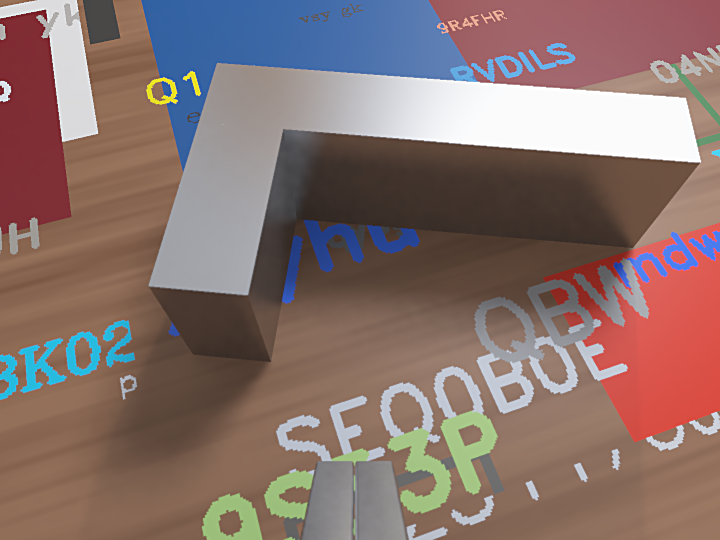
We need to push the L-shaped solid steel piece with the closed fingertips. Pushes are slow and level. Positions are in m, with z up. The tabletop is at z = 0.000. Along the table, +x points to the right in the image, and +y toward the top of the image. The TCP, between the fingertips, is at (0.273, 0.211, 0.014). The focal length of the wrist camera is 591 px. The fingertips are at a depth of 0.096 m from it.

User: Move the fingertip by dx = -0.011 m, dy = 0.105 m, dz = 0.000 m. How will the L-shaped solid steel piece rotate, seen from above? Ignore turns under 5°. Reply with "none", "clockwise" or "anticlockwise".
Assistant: clockwise

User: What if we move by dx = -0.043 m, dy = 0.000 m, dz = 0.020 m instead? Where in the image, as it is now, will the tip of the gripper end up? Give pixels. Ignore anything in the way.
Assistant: (30, 477)
